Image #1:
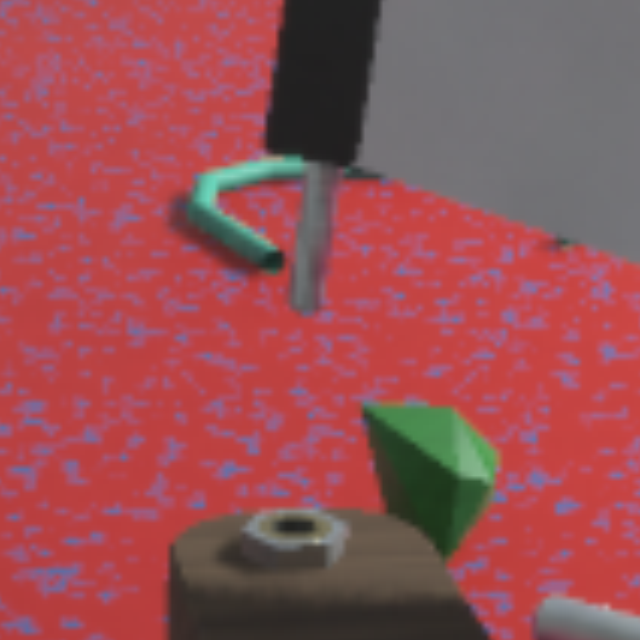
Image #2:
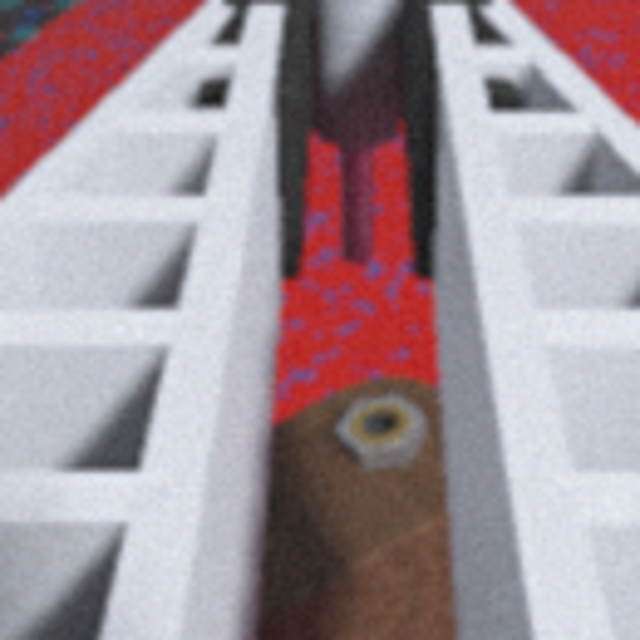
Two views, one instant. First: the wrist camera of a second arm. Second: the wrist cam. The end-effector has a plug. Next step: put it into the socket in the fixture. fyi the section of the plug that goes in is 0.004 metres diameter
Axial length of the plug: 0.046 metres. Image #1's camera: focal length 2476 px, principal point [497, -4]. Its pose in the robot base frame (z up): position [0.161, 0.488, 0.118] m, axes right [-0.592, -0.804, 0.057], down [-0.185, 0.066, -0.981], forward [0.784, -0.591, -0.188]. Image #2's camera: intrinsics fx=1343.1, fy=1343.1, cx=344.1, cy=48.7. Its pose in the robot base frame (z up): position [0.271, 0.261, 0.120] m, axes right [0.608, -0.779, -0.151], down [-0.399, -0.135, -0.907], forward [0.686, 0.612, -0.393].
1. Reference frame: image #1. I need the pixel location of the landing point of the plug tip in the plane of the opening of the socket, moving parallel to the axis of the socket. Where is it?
[293, 524]
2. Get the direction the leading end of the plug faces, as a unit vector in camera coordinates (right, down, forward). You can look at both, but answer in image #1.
[-0.15, 0.99, 0.06]
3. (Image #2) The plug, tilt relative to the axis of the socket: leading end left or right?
left
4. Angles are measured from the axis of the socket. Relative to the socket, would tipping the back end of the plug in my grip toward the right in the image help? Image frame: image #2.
No
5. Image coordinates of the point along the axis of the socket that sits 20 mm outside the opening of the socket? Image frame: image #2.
[356, 289]
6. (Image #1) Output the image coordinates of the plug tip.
[303, 311]
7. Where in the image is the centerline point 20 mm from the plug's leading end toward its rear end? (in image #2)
[357, 110]
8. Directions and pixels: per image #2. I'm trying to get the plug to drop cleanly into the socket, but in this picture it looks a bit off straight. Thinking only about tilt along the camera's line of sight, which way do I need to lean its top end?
Away from the camera
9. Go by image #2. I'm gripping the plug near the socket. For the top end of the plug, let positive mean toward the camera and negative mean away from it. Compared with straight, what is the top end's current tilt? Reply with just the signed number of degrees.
4
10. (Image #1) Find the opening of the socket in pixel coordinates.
[295, 527]
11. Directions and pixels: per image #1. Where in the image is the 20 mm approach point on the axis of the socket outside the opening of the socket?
[303, 349]
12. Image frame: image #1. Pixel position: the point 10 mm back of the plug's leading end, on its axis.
[317, 218]
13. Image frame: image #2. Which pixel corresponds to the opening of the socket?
[380, 423]
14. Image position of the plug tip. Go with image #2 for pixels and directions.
[357, 259]
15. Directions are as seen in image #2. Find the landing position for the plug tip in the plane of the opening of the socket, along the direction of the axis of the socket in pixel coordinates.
[385, 420]
